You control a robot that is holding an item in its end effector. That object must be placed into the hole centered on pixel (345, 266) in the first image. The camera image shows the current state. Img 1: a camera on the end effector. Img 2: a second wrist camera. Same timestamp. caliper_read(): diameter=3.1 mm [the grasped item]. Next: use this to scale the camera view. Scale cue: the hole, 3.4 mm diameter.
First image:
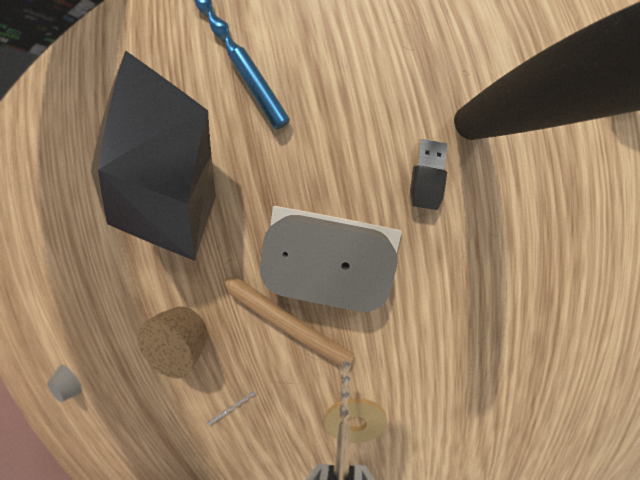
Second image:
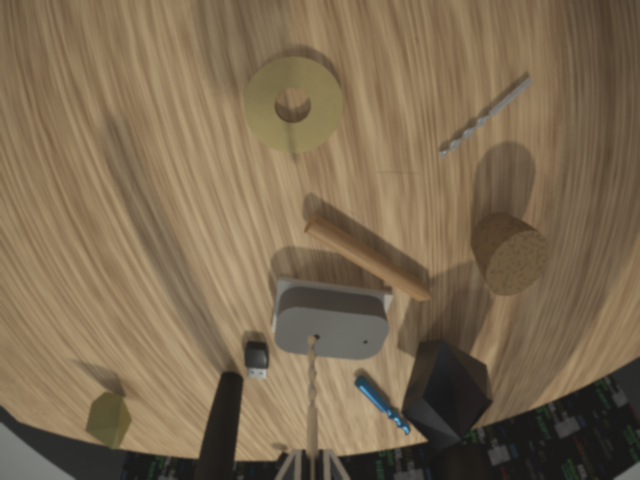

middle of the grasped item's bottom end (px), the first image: (346, 363)
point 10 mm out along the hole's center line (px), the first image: (344, 274)
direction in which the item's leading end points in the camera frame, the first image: [0.09, -0.23, 0.97]
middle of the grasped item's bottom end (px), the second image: (312, 337)
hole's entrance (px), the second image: (316, 337)
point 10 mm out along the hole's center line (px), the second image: (316, 352)
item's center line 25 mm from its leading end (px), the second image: (312, 393)
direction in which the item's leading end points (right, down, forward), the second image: [-0.02, -0.50, 0.87]
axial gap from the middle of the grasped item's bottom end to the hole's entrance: 25.9 mm
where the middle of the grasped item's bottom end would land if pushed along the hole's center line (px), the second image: (312, 293)
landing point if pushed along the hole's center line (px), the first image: (348, 328)
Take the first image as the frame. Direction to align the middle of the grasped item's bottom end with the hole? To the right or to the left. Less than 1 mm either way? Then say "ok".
left
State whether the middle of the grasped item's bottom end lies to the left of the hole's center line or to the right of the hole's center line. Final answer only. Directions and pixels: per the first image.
right
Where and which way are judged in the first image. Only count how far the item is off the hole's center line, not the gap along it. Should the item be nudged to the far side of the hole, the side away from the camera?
No
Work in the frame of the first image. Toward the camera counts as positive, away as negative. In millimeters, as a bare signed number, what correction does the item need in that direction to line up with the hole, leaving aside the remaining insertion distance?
27.8
